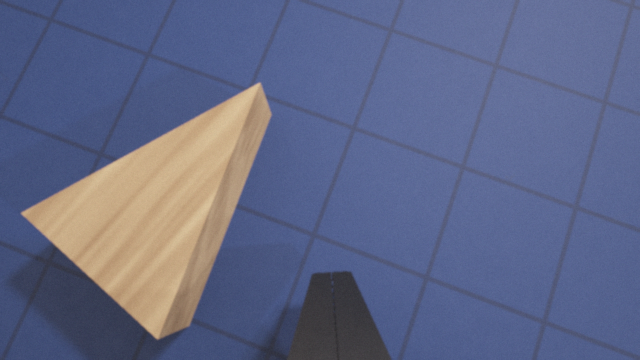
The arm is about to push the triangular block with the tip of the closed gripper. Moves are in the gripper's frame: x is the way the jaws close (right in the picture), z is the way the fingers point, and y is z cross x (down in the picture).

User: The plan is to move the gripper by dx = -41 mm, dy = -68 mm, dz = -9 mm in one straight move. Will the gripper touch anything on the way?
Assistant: No.
